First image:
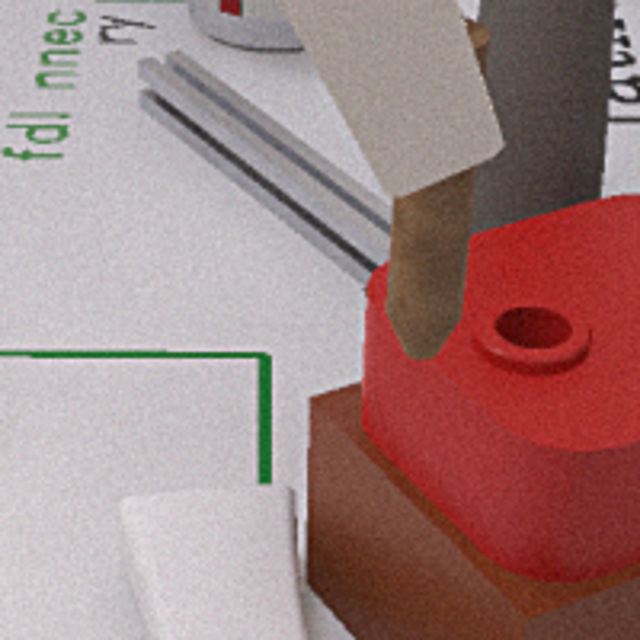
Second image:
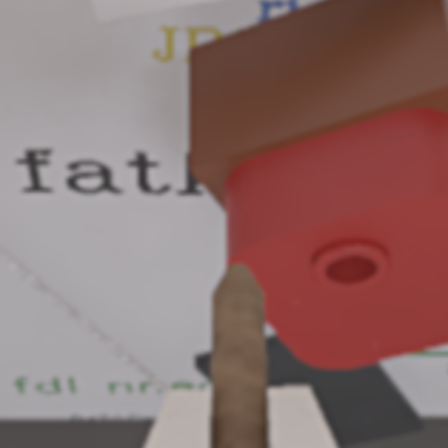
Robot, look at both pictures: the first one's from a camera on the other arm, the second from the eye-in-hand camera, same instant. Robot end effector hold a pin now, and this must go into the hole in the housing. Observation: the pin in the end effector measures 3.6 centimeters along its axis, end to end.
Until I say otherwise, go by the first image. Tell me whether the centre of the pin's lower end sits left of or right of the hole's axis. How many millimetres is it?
12.7 mm left
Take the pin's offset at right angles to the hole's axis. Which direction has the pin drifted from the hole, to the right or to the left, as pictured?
It has drifted to the left.
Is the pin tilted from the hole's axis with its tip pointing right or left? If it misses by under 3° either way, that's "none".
none
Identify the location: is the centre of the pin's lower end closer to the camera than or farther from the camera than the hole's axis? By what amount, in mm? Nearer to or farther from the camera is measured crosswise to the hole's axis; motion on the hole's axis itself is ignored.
23.9 mm closer
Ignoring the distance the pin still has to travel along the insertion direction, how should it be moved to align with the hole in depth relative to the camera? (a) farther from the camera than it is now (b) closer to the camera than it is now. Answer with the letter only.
a
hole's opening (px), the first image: [533, 327]
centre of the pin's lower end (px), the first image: [420, 350]
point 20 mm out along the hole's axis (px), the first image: [551, 176]
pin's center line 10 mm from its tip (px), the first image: [427, 270]
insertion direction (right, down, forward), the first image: [-0.02, 0.70, 0.71]
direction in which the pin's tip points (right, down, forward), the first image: [-0.03, 0.69, 0.72]
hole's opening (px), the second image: [351, 270]
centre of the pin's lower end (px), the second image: [237, 270]
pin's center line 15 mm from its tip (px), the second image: [238, 352]
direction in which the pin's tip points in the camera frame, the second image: [-0.03, -0.84, 0.55]
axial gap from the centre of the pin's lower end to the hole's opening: 10.6 mm
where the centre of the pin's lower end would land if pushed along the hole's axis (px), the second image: [235, 217]
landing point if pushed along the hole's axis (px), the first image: [415, 430]
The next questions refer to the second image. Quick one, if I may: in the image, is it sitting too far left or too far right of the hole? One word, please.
left
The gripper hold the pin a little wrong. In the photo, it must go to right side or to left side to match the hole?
Right side
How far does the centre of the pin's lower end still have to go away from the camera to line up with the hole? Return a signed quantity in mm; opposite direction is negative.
+18.9
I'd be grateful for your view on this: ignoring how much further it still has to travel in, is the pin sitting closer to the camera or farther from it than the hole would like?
closer
